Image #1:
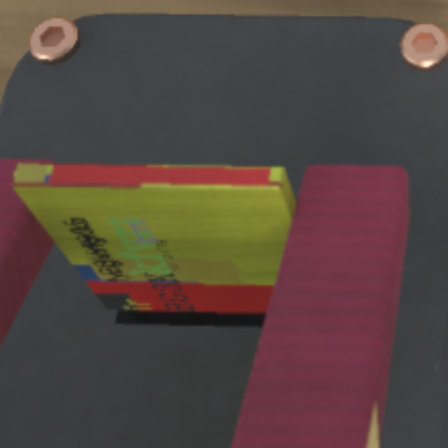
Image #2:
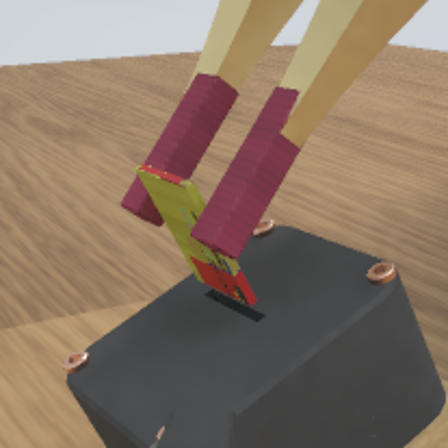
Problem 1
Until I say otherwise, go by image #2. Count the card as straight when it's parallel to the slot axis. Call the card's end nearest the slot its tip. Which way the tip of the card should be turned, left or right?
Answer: It should be turned to the left.
